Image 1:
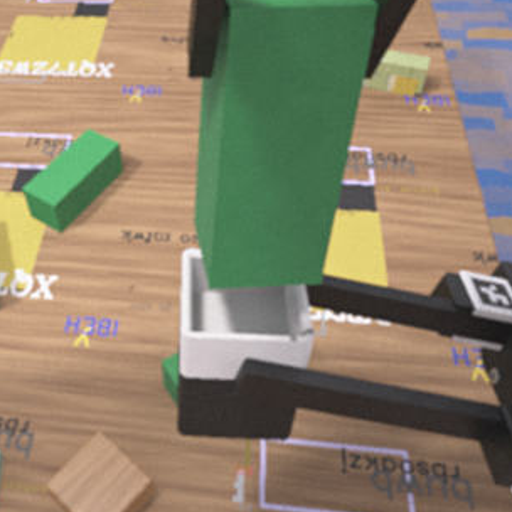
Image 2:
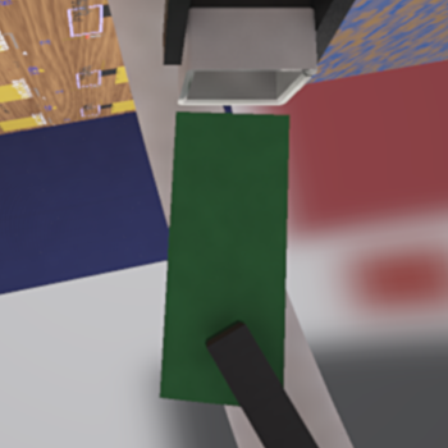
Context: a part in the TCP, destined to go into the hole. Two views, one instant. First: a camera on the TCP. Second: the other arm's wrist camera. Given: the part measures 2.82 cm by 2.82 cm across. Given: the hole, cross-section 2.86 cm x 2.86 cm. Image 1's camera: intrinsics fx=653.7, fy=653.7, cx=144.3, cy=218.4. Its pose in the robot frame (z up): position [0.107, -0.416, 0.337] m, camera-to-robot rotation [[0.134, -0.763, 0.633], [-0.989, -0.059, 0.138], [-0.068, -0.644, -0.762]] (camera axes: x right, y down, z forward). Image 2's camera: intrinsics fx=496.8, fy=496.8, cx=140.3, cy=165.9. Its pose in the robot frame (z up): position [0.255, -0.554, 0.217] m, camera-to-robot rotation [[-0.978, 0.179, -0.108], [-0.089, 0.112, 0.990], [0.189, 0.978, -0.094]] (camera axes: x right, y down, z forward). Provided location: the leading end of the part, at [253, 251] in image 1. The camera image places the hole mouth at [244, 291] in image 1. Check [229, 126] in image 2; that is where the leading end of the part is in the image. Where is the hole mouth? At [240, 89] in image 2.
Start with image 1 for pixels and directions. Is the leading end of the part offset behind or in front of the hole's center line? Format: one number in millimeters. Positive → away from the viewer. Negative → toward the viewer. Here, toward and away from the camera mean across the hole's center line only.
4

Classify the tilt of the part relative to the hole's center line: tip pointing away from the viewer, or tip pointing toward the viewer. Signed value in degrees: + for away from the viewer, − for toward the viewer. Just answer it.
-4

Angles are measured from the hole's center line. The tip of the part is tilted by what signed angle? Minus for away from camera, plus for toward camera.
+4°

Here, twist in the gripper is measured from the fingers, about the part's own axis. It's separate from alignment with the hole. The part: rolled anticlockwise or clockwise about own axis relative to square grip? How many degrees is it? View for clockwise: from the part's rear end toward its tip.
5° anticlockwise

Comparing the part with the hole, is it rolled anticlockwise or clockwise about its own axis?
anticlockwise
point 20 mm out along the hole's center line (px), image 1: [251, 235]
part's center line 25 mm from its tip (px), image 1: [263, 170]
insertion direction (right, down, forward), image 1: [0.00, 0.78, 0.63]
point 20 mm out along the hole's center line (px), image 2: [242, 158]
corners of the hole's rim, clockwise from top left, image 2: [195, 72], [307, 72], [277, 102], [185, 102]
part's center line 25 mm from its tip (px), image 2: [225, 216]
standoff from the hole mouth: 11 mm
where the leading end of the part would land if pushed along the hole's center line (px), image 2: [228, 87]
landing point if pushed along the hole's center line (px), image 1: [249, 282]
